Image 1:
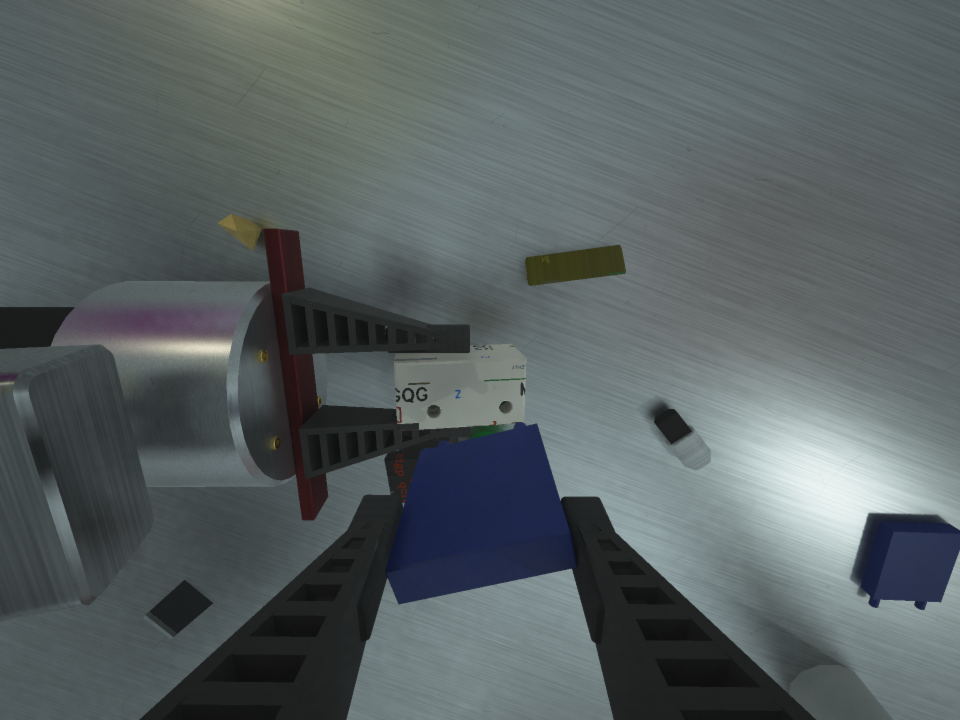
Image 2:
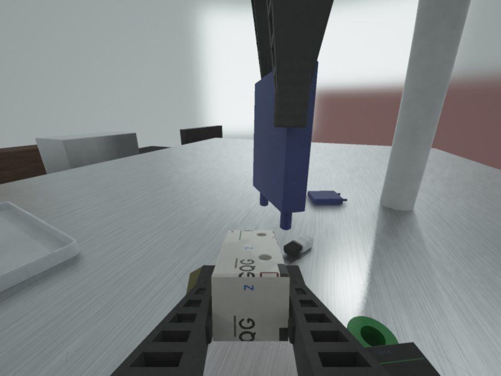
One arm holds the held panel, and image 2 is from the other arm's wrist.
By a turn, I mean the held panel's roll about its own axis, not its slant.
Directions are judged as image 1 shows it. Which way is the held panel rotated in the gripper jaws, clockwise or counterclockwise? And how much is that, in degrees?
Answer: counterclockwise, 15°
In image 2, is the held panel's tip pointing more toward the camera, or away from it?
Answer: away
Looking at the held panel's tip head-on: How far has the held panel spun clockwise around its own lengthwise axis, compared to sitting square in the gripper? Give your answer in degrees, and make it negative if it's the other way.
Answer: +15
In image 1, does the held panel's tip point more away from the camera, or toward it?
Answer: away
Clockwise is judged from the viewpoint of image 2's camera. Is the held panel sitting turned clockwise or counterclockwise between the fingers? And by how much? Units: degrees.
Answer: counterclockwise, 15°
